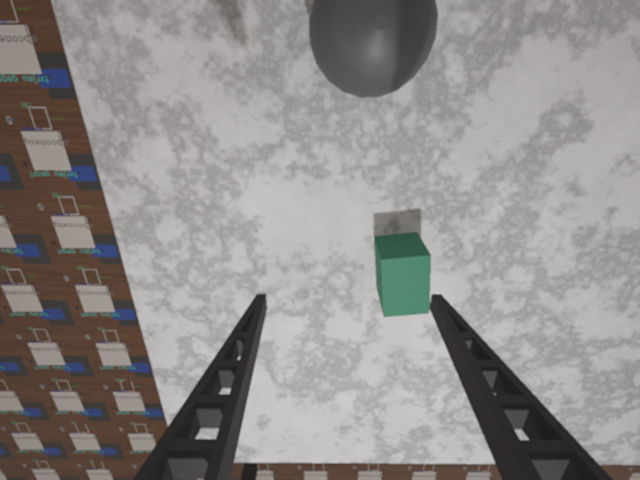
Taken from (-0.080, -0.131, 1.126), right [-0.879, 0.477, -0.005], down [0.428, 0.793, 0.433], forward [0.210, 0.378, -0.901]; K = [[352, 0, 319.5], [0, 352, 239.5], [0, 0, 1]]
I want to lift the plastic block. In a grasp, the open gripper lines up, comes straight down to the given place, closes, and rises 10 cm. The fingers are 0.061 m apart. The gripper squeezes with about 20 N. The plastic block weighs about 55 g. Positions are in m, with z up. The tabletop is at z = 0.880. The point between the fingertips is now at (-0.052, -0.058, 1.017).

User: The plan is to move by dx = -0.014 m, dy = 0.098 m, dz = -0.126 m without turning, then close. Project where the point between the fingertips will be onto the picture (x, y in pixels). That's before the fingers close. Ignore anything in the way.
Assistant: (408, 290)

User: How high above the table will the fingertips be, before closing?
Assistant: 0.011 m

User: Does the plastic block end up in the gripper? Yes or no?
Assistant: Yes

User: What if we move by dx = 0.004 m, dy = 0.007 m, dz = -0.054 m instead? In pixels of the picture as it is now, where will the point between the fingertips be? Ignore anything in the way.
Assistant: (340, 253)

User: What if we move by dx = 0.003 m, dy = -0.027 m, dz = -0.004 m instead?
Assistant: (305, 243)

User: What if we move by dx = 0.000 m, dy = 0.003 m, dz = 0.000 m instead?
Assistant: (351, 306)

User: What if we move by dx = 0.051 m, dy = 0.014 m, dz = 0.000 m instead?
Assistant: (254, 373)
